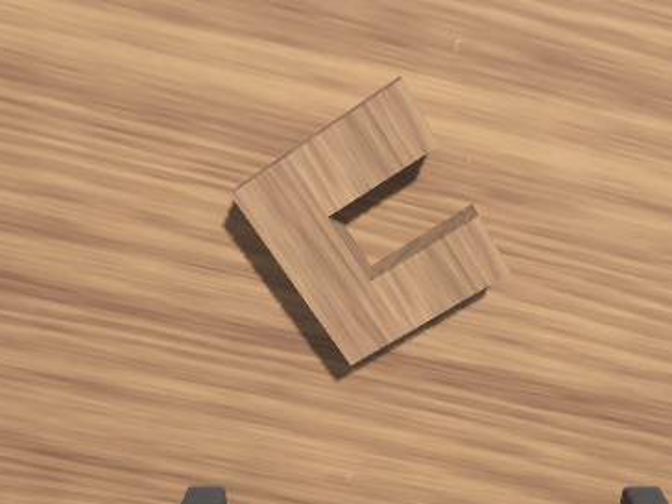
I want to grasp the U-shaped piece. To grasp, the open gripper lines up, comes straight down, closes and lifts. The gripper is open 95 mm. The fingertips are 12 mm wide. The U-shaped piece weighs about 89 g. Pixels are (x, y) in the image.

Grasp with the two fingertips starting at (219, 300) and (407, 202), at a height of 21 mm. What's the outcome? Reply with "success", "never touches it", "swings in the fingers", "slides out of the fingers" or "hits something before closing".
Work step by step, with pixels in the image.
Way in: clear.
The fingers overlap it by 4 mm from their tips.
Width at the pads: 29 mm
Once gripped, the pads press on it about 5° from head-on.
Weight: about 89 g
Center of mass: (365, 233), 25 mm horizontally from the middle of where it's gripped
The pads can hold that.
Answer: success
